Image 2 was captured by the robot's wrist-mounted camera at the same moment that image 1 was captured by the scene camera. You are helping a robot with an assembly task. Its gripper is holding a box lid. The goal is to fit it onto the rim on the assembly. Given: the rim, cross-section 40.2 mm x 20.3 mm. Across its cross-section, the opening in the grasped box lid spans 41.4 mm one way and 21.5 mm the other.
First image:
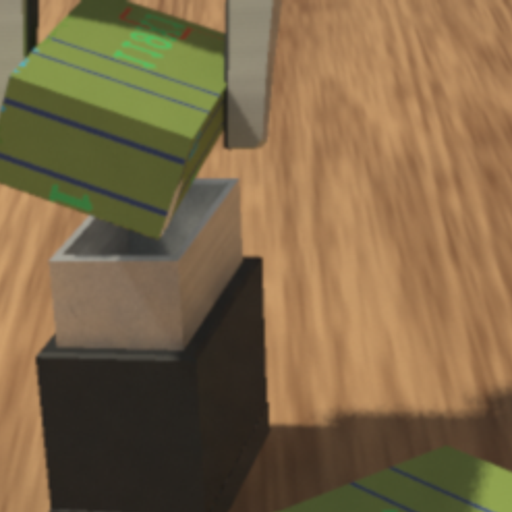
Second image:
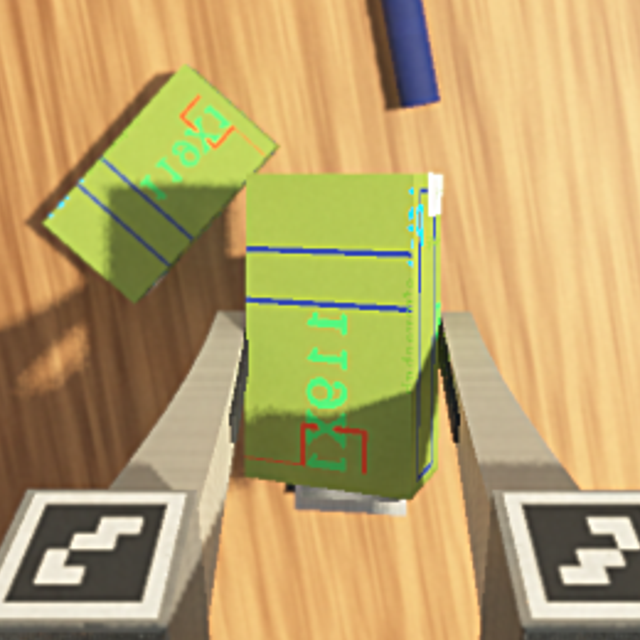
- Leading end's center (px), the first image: [109, 155]
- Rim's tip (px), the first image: [148, 217]
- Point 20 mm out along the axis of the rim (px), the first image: [139, 92]
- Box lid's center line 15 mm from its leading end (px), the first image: [138, 58]
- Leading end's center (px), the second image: [361, 317]
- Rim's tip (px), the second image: [355, 404]
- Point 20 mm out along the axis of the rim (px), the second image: [357, 440]
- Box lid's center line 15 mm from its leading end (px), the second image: [326, 332]
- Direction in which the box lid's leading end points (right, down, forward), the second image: [0.36, -0.04, 0.93]
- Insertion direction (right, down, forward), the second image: [0.00, -0.07, 1.00]
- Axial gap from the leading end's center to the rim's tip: 1.58 cm
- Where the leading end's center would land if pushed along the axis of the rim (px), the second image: [360, 301]
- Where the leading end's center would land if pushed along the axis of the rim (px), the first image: [116, 257]

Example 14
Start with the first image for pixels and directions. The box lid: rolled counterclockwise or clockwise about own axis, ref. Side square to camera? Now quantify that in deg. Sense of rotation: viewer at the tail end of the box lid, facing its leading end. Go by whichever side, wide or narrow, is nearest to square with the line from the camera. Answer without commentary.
Clockwise, 7 degrees

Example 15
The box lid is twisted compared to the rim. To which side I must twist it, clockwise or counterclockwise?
Clockwise

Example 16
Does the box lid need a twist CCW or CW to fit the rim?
It needs a 3° twist CW.

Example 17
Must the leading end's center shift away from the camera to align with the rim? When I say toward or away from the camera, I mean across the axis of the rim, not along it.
Yes

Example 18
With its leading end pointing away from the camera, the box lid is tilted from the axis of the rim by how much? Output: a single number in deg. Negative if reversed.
7

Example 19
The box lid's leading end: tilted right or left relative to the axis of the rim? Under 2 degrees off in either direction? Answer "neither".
Left

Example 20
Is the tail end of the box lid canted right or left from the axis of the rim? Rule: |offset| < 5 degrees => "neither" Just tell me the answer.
Right

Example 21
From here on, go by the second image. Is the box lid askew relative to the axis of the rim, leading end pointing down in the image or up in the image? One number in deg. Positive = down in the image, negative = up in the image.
2

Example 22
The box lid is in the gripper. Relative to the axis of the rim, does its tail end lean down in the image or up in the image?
Up
